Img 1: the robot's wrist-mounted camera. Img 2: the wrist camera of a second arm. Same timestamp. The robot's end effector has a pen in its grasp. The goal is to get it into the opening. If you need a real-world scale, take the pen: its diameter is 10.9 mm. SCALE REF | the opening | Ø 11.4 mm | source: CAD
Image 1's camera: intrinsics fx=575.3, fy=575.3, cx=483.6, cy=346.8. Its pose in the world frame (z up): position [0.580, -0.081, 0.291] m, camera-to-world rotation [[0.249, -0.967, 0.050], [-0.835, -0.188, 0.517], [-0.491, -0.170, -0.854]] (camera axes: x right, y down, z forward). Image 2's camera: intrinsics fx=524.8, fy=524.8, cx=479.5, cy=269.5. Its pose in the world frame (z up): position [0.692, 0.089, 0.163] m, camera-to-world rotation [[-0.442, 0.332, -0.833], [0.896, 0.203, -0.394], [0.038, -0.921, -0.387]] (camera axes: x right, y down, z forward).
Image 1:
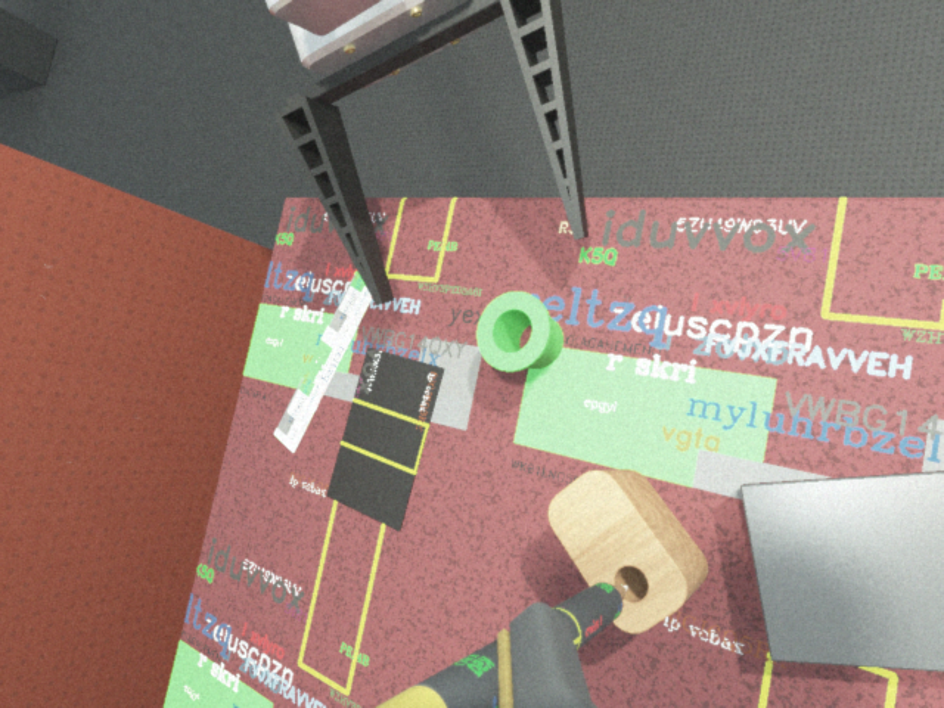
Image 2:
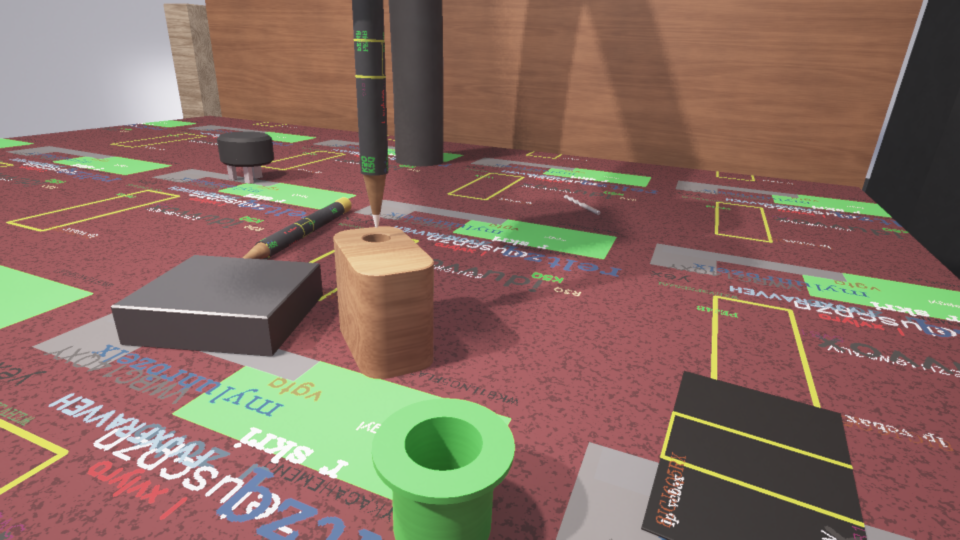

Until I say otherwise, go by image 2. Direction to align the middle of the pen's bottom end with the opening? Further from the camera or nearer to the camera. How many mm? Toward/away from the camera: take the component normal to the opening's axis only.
0.1 mm nearer

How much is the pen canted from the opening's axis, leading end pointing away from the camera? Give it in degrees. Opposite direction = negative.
0
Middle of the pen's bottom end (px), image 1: (626, 587)
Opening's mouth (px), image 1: (630, 584)
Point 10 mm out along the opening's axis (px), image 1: (621, 590)
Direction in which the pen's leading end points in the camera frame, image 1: [0.49, 0.17, 0.86]
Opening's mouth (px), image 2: (376, 237)
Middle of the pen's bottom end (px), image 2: (376, 227)
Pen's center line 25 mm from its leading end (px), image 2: (374, 166)
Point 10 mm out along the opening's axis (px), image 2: (375, 214)
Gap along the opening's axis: 4.4 mm
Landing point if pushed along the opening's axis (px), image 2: (377, 237)
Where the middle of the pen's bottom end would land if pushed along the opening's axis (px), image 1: (629, 584)

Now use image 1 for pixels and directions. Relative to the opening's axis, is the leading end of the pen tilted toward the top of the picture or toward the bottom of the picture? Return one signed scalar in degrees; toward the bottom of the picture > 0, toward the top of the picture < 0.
0
